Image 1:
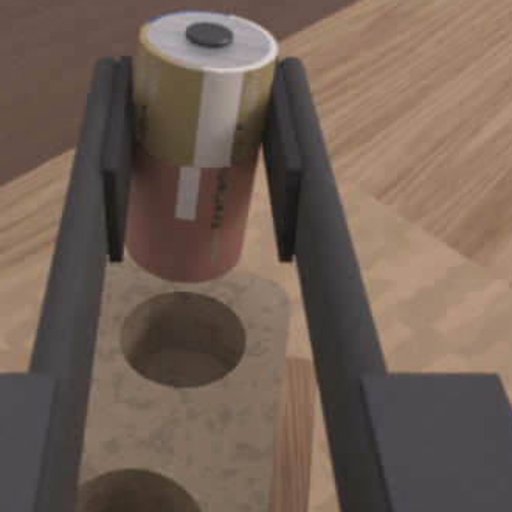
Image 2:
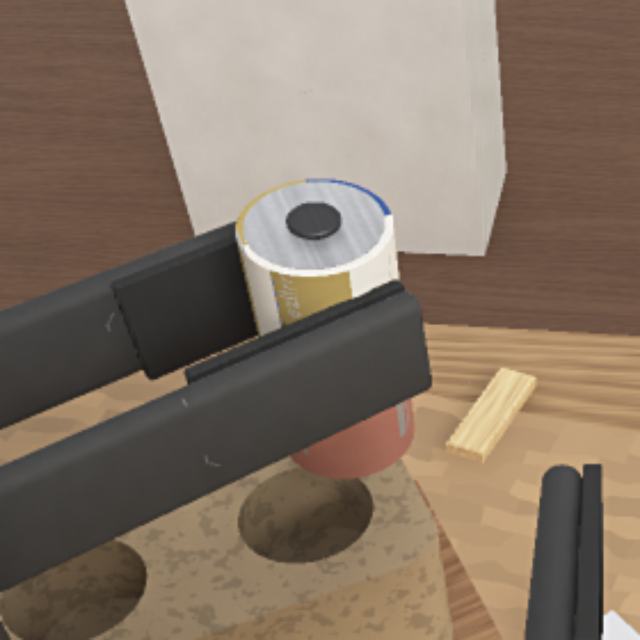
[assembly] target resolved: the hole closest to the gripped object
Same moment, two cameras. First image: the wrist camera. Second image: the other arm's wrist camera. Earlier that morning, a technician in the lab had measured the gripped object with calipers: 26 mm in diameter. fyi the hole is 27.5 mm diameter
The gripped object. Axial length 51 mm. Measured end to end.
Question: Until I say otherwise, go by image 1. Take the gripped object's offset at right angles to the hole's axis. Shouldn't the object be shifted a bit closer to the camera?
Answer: Yes
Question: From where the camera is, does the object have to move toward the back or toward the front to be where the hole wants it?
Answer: front
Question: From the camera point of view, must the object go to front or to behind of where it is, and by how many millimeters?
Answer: To front, 13.0 mm
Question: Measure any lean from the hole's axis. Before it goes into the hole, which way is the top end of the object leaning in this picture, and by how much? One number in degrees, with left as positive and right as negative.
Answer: -4.2°
